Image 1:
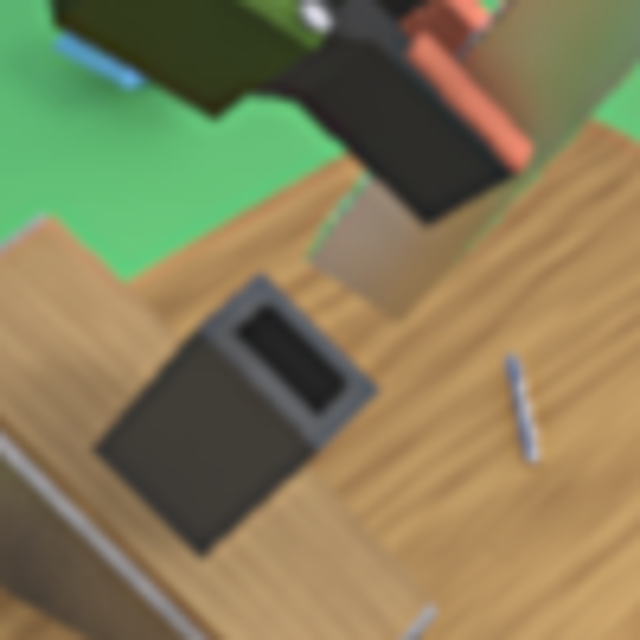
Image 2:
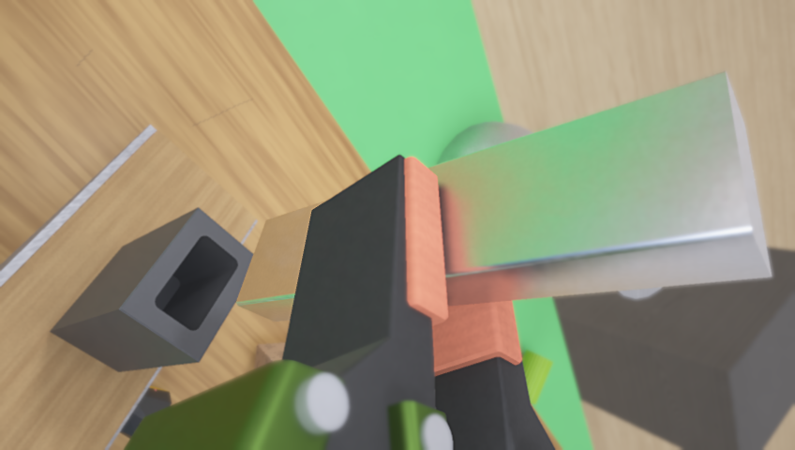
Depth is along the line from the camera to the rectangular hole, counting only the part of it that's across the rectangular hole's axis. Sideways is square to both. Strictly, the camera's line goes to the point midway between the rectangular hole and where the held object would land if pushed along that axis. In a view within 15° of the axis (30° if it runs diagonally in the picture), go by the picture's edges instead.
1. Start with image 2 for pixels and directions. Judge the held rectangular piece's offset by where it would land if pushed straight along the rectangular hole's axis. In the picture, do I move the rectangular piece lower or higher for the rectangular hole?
Move it higher in the picture.
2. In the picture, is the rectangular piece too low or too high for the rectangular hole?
It's too low in the picture.
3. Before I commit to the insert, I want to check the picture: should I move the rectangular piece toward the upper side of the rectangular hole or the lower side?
Move it toward the upper side in the picture.
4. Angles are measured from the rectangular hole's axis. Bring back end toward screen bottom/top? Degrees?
Toward screen top, 3°
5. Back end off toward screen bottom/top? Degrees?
Toward screen bottom, 3°
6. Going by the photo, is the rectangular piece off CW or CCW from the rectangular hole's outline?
It's off 13° CCW.
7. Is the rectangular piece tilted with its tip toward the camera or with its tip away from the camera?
It's tilted 2° with its tip away from the camera.
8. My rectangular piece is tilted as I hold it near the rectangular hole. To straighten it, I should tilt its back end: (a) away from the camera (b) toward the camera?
a
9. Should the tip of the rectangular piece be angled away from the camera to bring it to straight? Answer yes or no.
no
